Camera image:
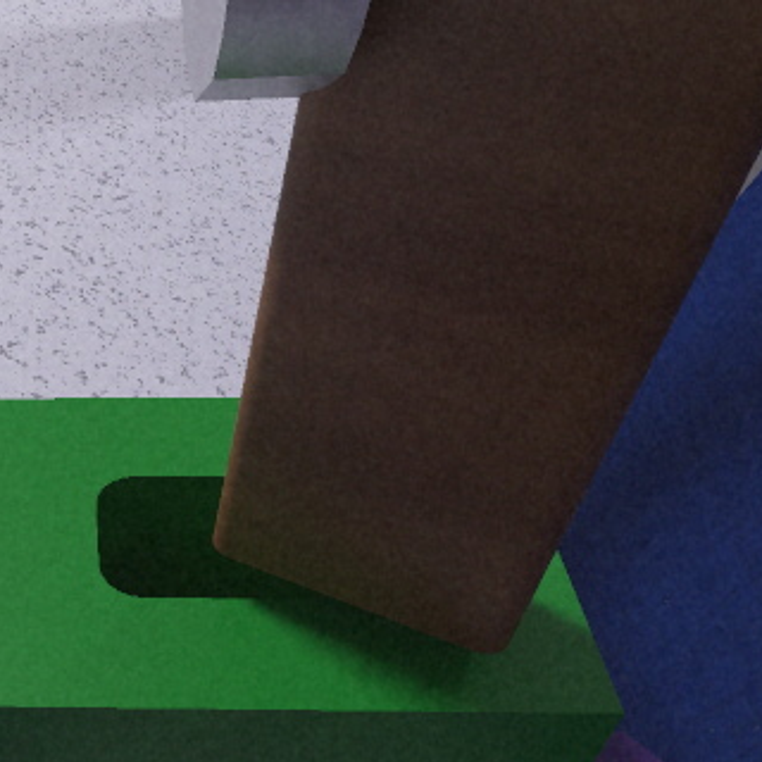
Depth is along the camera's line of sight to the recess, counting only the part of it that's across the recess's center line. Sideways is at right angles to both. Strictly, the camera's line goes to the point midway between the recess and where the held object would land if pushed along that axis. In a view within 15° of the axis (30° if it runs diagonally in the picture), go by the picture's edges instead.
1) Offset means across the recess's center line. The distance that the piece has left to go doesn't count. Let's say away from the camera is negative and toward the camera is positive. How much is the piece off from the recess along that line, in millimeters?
+1.8 mm
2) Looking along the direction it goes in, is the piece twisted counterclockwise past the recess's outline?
No.
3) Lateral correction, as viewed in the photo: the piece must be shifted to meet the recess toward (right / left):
Left
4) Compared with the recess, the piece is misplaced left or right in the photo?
Right
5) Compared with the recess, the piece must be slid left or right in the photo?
Left
